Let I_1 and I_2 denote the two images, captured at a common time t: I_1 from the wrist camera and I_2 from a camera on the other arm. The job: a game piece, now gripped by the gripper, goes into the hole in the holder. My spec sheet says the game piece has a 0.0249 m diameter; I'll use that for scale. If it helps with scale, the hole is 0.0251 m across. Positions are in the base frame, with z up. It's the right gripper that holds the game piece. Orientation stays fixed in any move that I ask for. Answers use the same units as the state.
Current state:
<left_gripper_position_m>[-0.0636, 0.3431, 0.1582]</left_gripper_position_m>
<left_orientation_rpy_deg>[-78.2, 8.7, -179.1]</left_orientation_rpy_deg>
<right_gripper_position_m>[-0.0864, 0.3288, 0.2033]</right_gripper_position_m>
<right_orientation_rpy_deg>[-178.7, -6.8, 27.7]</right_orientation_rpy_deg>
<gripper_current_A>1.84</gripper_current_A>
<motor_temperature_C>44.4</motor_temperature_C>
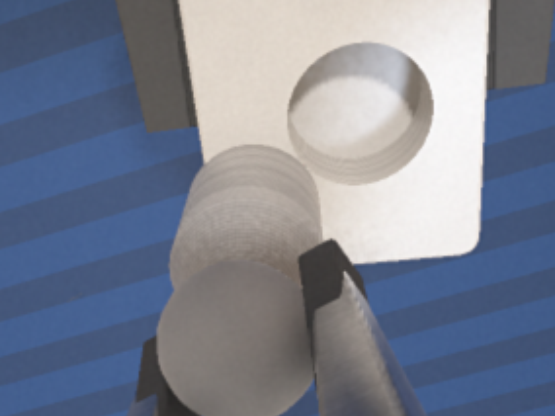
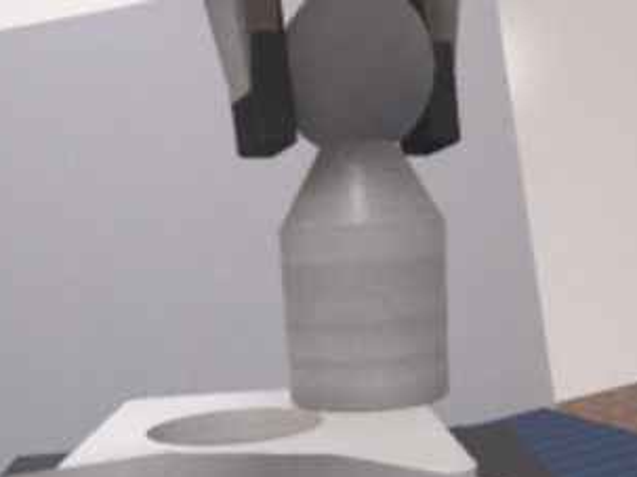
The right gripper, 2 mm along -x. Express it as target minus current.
[-0.0020, 0.0000, 0.0000]
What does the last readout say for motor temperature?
44.4 C
